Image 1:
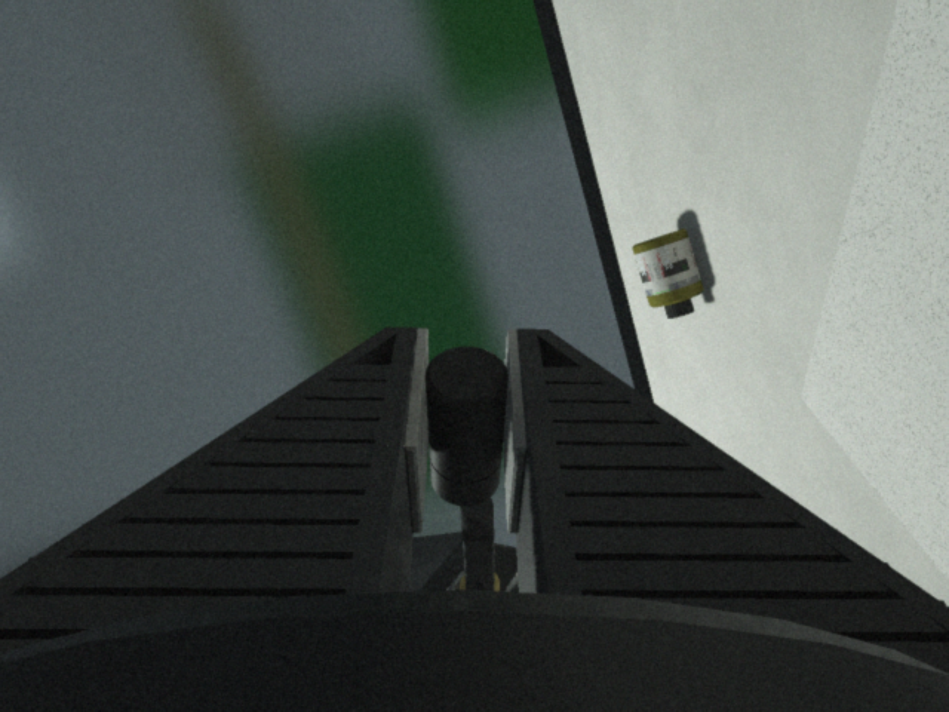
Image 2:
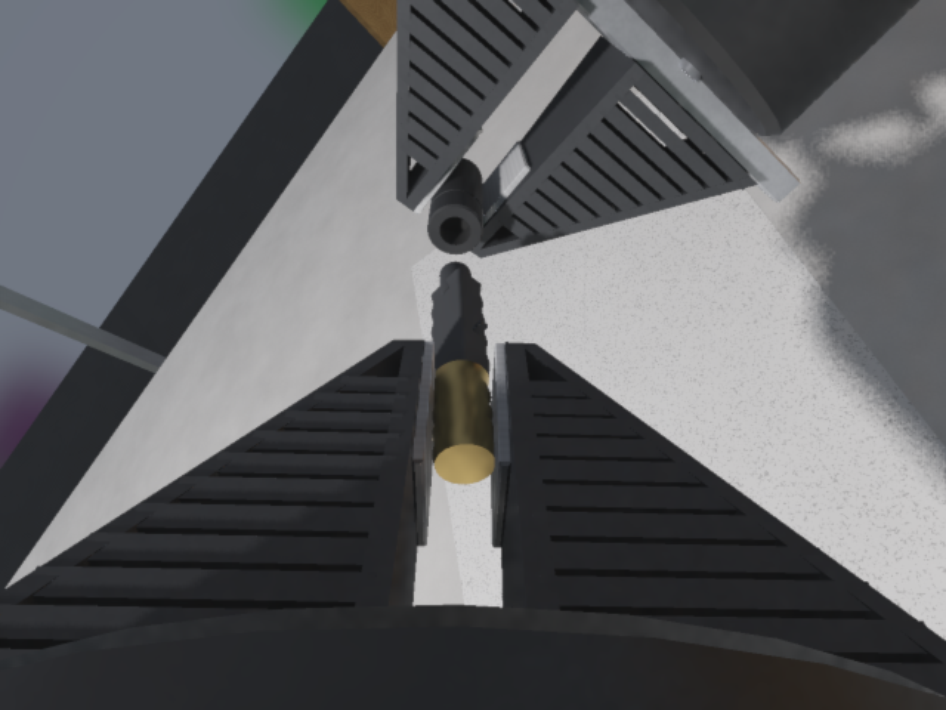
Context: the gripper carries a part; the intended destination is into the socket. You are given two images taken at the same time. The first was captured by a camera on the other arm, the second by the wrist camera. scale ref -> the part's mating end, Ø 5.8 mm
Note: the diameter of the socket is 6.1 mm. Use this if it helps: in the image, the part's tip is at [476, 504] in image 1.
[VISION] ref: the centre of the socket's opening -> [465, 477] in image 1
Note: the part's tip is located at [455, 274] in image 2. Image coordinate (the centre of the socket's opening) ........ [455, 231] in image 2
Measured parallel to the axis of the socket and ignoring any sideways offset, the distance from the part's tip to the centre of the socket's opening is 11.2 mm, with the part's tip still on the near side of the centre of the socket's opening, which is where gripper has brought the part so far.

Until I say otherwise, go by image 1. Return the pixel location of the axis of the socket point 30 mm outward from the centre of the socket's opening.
[464, 566]
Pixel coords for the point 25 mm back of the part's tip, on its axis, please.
[479, 575]
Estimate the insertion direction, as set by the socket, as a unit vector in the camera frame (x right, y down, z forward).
[0.02, -0.71, -0.71]
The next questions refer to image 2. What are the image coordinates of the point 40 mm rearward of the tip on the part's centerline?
[463, 437]
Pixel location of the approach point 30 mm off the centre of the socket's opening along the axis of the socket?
[449, 323]
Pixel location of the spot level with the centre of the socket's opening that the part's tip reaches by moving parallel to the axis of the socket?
[457, 244]
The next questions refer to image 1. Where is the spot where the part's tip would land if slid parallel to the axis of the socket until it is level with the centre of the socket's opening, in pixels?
[478, 466]
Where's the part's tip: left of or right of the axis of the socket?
Right
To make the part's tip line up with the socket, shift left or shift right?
Left
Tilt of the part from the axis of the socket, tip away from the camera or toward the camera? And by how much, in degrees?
Away, 2°
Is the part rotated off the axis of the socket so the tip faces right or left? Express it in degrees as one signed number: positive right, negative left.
-2
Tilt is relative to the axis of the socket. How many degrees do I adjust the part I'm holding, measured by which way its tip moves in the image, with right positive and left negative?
2°
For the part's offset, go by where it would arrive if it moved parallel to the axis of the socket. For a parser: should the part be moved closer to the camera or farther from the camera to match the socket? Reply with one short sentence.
It should be moved closer to the camera.
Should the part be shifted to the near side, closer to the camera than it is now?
Yes
